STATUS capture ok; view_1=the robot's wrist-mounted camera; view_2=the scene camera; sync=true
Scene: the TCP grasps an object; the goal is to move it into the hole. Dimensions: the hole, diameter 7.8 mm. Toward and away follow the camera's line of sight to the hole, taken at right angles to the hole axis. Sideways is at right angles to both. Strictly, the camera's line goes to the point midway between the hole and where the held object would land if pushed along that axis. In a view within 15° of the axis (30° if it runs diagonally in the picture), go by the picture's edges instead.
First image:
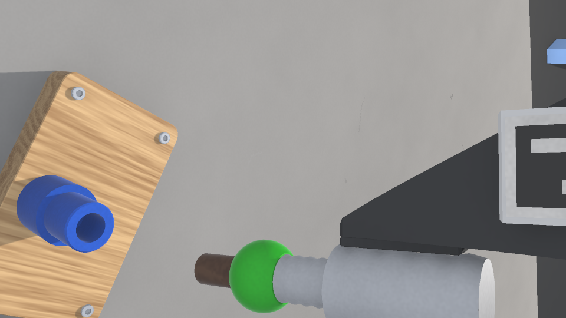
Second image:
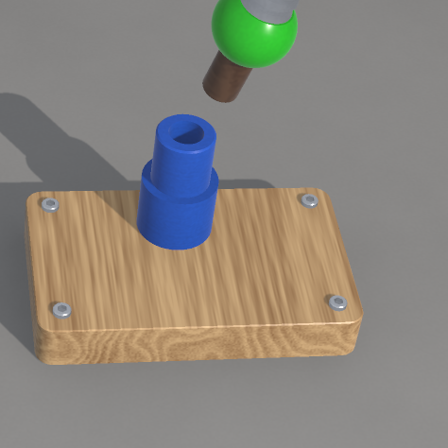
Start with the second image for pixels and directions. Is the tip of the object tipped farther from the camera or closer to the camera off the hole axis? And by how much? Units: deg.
4 degrees farther
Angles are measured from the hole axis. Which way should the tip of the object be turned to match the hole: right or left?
Right
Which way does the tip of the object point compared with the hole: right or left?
Left
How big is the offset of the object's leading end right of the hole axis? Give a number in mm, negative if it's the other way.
5.5
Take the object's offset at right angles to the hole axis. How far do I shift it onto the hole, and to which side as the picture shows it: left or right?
5.5 mm to the left
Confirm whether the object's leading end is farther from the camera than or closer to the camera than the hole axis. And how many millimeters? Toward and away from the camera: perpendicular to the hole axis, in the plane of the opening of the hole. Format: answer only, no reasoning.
16.8 mm closer
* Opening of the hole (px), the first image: (90, 227)
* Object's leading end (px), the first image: (203, 268)
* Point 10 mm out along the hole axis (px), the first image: (110, 238)
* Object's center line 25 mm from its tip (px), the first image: (291, 279)
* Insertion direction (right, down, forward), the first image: [-0.72, -0.16, 0.68]
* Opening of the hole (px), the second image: (186, 132)
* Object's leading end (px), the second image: (219, 89)
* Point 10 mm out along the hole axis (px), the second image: (191, 96)
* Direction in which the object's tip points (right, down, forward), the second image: [-0.36, 0.60, 0.71]
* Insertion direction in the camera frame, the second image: [-0.11, 0.71, 0.70]
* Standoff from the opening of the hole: 26.0 mm
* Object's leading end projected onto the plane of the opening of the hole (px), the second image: (204, 187)
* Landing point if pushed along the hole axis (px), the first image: (147, 239)
